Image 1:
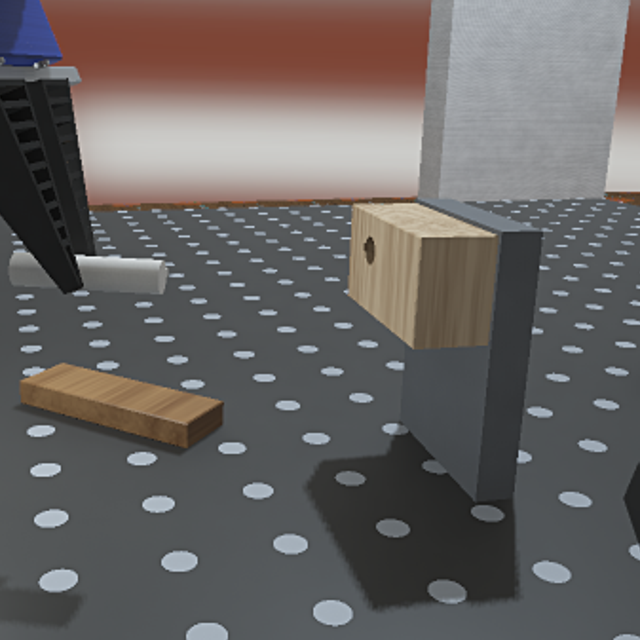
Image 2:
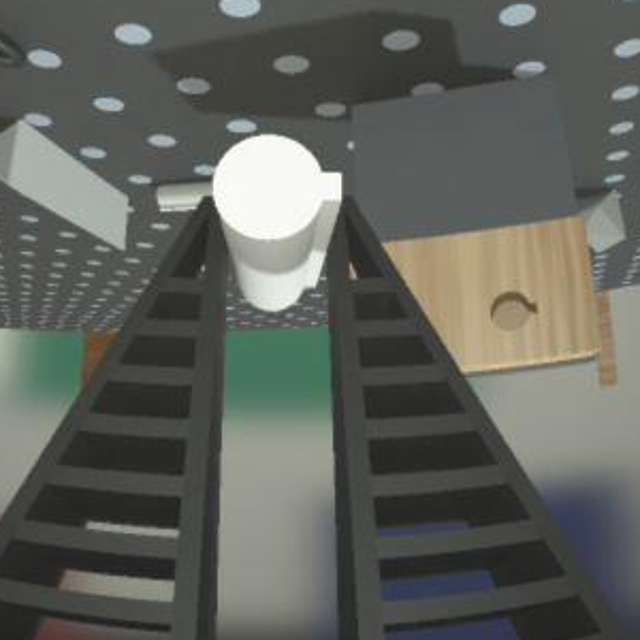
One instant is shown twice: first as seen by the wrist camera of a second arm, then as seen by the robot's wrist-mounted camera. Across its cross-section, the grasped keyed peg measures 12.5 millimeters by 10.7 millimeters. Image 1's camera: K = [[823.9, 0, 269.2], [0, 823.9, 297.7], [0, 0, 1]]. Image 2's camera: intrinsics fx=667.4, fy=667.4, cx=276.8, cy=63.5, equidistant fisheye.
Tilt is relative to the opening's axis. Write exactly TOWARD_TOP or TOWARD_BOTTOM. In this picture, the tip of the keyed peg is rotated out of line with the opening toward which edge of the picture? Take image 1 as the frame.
TOWARD_BOTTOM
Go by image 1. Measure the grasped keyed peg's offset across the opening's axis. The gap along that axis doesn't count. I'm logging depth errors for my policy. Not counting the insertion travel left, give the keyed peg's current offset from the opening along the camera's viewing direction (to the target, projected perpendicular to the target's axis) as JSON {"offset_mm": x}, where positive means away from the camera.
{"offset_mm": -37.4}
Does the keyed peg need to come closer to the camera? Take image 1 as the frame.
No.
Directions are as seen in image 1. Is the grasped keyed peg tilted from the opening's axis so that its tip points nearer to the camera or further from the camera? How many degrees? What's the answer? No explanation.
Nearer, 19°
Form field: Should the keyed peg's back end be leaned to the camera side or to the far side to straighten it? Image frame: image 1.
The back end should be leaned 19° to the camera side.
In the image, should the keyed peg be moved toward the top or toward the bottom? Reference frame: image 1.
Top
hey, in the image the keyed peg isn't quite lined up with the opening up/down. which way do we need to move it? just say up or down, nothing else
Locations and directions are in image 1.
up
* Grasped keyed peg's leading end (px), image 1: x=162, y=277
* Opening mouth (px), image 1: x=370, y=250
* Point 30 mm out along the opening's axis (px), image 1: x=293, y=252
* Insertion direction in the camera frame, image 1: [0.97, -0.04, 0.22]
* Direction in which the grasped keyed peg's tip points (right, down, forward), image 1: [0.99, 0.06, -0.10]
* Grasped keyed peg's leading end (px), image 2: x=271, y=278
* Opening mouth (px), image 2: x=510, y=311
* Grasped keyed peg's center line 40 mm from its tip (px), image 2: x=269, y=208
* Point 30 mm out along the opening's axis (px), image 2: x=509, y=294
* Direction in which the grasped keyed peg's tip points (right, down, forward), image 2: [0.00, 0.49, 0.87]
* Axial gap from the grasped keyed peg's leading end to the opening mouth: 82.2 mm
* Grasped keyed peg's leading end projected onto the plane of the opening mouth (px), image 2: x=373, y=331
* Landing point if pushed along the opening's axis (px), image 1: x=408, y=269
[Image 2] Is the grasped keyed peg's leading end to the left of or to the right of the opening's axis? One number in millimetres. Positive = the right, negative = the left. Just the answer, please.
-38.0
